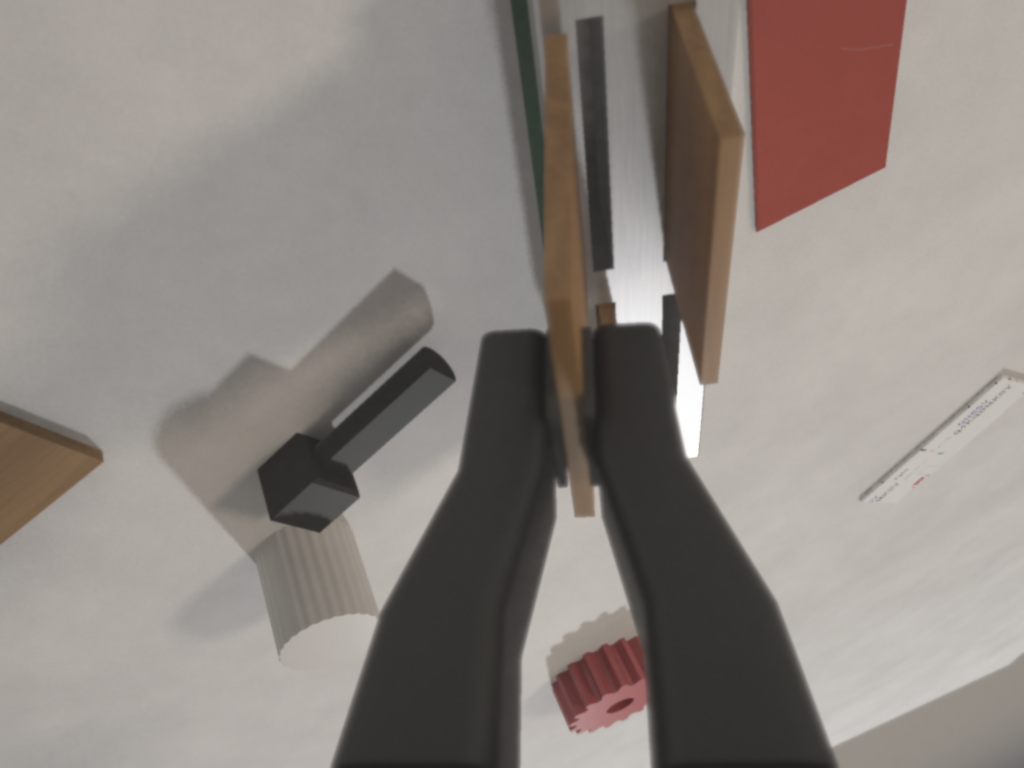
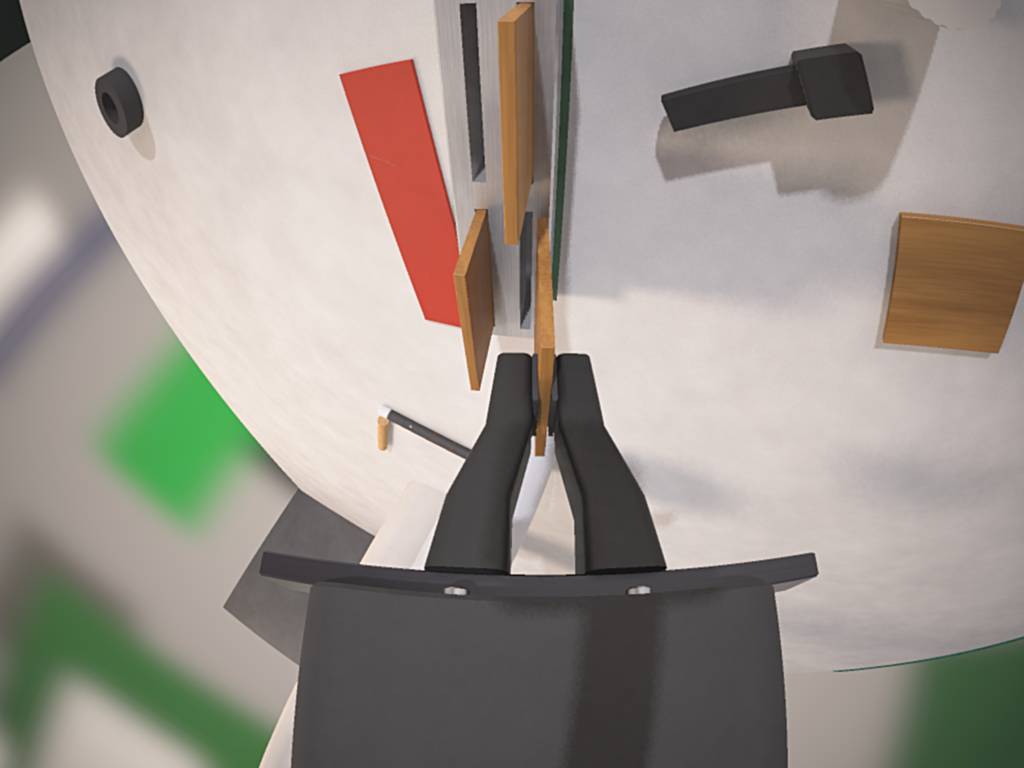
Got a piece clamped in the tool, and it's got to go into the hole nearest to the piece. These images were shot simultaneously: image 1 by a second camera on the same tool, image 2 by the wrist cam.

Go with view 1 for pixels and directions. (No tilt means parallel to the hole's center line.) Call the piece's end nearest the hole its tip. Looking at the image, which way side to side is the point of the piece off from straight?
Right

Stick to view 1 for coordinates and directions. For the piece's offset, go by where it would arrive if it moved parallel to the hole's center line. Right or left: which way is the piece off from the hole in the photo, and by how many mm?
Left, 5 mm
